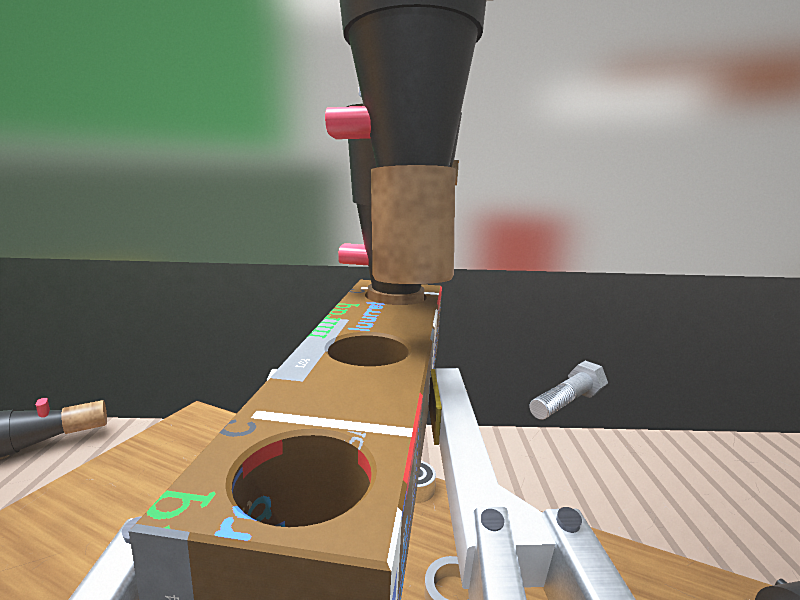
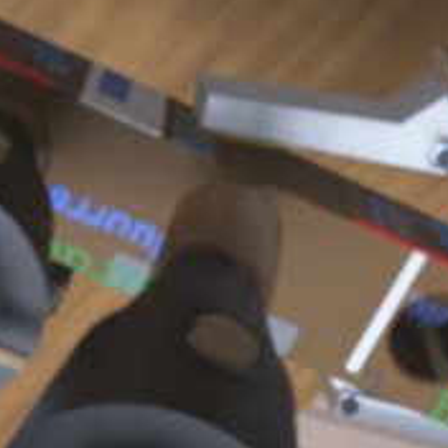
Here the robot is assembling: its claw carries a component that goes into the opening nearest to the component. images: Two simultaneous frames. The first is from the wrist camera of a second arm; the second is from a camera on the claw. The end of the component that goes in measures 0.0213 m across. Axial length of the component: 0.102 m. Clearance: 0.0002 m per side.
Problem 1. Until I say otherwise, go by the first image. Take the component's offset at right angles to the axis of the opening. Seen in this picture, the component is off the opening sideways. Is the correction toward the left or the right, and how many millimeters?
Toward the left, 11 mm

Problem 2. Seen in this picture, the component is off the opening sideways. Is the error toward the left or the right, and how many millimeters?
Toward the right, 11 mm

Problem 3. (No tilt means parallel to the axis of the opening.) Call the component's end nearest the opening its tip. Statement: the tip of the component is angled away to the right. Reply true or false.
true

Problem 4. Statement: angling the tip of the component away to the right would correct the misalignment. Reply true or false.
false

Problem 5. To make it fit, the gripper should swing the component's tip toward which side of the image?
Left

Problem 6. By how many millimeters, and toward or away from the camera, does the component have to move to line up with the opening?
3 mm toward the camera.

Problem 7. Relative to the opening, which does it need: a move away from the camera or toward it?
toward

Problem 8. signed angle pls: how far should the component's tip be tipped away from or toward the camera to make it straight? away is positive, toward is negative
+6.4°

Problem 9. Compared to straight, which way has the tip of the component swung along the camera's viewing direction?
Toward the camera
